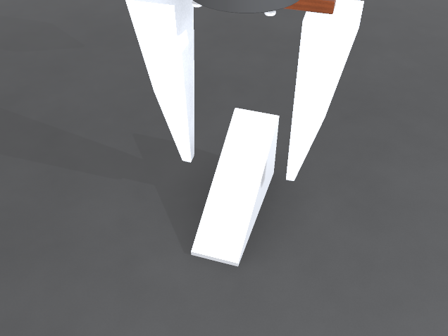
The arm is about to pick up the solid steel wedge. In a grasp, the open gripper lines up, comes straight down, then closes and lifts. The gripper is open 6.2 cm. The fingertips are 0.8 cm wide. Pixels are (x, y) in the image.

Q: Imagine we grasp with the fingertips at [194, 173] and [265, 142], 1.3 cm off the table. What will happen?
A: It slips out as the fingers close.
